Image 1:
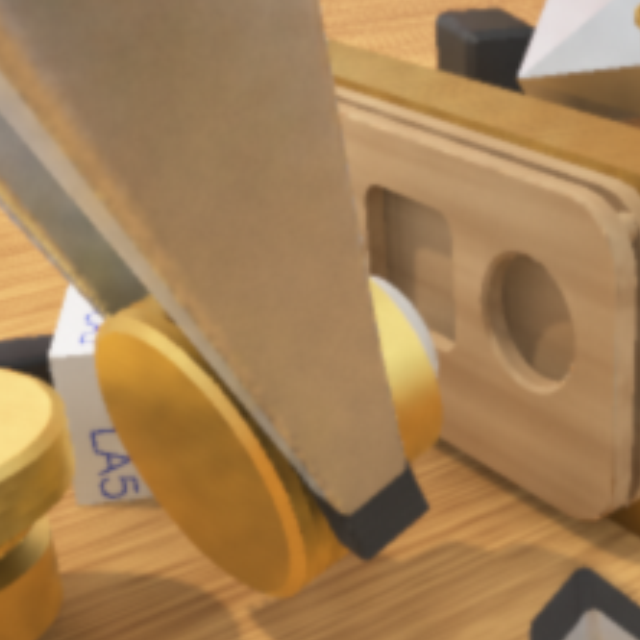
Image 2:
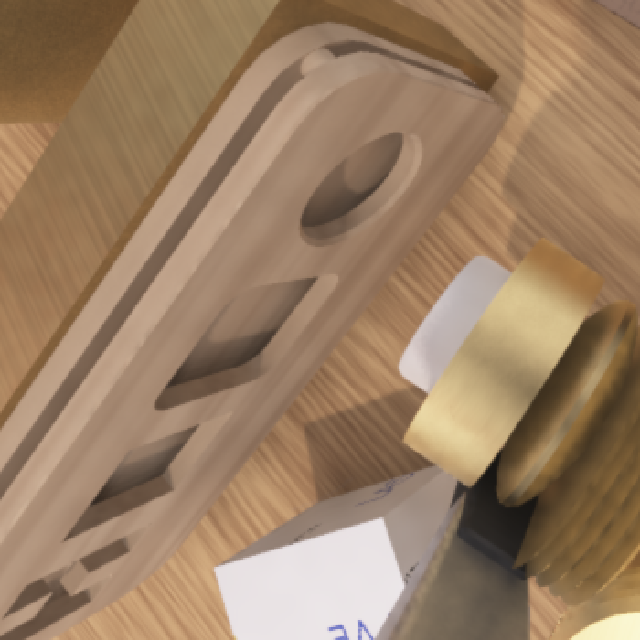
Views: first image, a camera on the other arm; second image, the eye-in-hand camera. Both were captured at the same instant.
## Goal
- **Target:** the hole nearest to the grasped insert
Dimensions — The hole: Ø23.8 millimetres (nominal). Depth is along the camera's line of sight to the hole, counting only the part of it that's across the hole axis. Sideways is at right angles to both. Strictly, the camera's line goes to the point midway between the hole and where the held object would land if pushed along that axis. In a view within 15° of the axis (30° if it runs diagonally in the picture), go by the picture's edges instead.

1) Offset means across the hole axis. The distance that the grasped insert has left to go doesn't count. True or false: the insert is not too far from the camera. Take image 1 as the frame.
False
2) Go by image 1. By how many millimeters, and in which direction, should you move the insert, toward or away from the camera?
1.3 mm toward the camera
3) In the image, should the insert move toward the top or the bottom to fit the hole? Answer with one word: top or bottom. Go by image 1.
bottom
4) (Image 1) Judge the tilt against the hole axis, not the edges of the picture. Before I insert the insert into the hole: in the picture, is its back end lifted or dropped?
Dropped
